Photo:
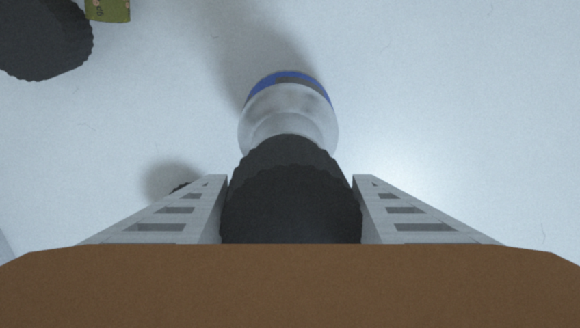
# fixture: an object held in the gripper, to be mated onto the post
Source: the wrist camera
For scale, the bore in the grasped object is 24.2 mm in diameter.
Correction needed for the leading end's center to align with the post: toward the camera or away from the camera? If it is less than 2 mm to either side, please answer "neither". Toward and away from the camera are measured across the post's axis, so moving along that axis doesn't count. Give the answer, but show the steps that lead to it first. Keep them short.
Leading end at (287,194), post at (287,171)
Gap along the axis ≈ 14.7 mm
Pushed straight on, it lands at (287,168)
Its miss has a component of 2.6 px toward the camera
Scale that way ≈ 3.3 px/mm
Offset = 2.6 / 3.3 = 0.8 mm
So: neither
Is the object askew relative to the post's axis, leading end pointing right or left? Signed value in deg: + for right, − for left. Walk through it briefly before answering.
Leading end at (287,194)
10 mm back along its center line: (289,211)
If it were straight, that would be at (287,215)
The difference has a component of 2.3 px right
At about 4.6 px/mm, that's 2.3 / 4.6 = 0.5 mm
Its tail end leans asin(0.5 / 10) = 3° that way, so its leading end points left
So: -3
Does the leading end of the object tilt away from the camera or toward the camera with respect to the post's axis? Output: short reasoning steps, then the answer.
Leading end at (287,194)
10 mm back along its center line: (289,211)
If it were straight, that would be at (287,215)
The difference has a component of 4.3 px toward the camera
At about 3.96 px/mm, that's 4.3 / 3.96 = 1.1 mm
Its tail end leans asin(1.1 / 10) = 6° that way, so its leading end points away from the camera
So: away
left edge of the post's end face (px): (247,170)
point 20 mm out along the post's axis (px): (287,208)
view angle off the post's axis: 25°
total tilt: 7°
